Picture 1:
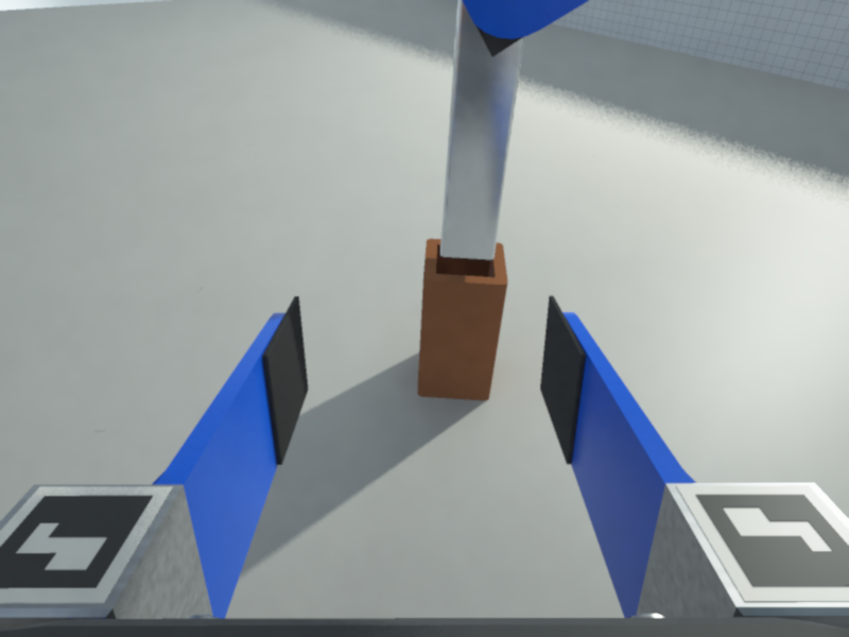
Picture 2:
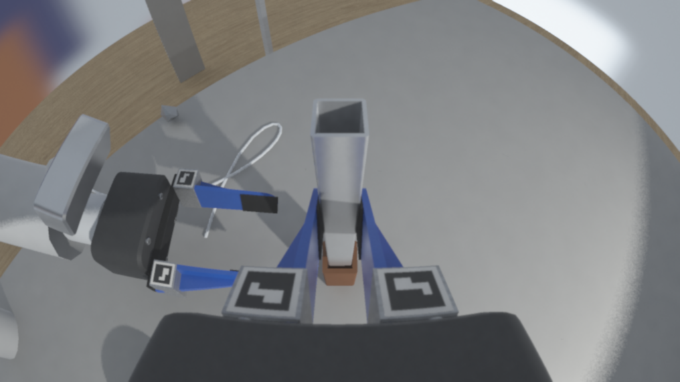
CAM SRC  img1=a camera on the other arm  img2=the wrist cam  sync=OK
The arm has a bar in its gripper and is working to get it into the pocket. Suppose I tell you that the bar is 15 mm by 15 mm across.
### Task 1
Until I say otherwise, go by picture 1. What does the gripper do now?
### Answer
It's lined up and straight, so push it straight in.
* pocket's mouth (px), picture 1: [465, 260]
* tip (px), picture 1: [466, 244]
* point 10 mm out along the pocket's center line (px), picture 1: [468, 229]
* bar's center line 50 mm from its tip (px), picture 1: [486, 57]
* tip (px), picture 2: [339, 254]
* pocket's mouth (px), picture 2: [339, 256]
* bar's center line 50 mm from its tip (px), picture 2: [339, 224]
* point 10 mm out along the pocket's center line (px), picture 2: [339, 252]
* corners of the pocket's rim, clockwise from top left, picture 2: [327, 245], [352, 245], [352, 268], [327, 268]
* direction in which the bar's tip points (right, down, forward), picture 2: [0.00, 0.51, 0.86]
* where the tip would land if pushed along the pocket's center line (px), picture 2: [339, 256]
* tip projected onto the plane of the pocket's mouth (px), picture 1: [465, 260]
